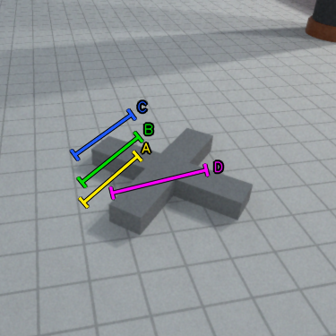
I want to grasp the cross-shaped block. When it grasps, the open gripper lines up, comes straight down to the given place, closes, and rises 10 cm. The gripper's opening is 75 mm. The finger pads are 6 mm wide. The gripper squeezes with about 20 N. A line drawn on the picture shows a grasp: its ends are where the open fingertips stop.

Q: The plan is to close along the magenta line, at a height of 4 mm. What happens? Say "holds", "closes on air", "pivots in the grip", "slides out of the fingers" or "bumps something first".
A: holds
